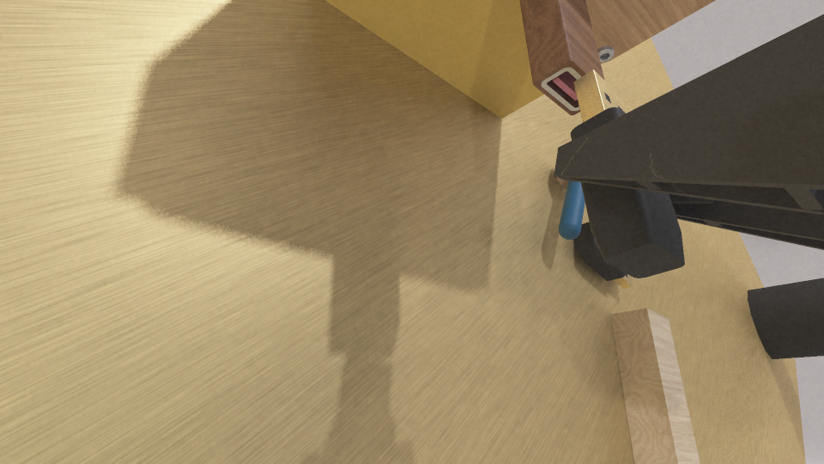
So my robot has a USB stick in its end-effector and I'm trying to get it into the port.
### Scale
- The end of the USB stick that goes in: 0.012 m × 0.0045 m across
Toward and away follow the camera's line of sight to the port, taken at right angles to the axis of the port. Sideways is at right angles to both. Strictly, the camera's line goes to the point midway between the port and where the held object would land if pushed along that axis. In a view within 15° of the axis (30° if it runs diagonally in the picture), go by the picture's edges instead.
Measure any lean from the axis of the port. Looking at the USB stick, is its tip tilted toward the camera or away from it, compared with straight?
away
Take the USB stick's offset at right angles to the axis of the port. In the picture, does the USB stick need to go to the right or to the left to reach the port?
It needs to go to the left.
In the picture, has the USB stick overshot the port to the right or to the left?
It has overshot to the right.
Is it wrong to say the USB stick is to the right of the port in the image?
No
